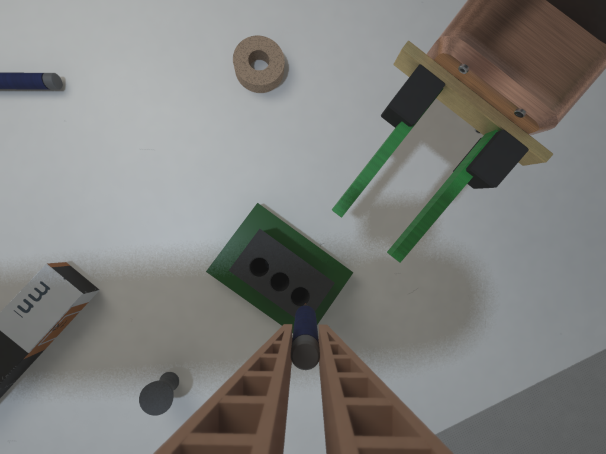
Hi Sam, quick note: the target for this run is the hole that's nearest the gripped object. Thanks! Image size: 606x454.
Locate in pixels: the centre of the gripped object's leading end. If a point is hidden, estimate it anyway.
(305, 304)
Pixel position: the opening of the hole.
(300, 296)
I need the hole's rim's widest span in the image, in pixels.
19
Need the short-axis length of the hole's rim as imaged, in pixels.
19
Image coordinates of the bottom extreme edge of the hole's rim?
(300, 306)
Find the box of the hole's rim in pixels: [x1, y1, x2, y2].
[291, 287, 309, 306]
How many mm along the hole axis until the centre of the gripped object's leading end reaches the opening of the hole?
Hard to tell when looking along the axis: probably 0 to 7 mm. A side view would settle it.
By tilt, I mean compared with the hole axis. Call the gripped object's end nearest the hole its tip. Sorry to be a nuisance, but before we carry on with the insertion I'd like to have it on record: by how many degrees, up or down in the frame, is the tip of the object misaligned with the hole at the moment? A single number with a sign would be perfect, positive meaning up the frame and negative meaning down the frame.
+3°
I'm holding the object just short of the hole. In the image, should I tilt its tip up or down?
Down
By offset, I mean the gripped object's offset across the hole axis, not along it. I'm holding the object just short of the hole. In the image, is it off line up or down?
down
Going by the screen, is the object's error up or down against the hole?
The error is down on the screen.
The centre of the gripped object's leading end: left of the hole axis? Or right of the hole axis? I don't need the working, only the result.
Right
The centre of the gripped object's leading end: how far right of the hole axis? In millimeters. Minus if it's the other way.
3.4
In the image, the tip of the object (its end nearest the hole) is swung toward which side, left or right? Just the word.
right
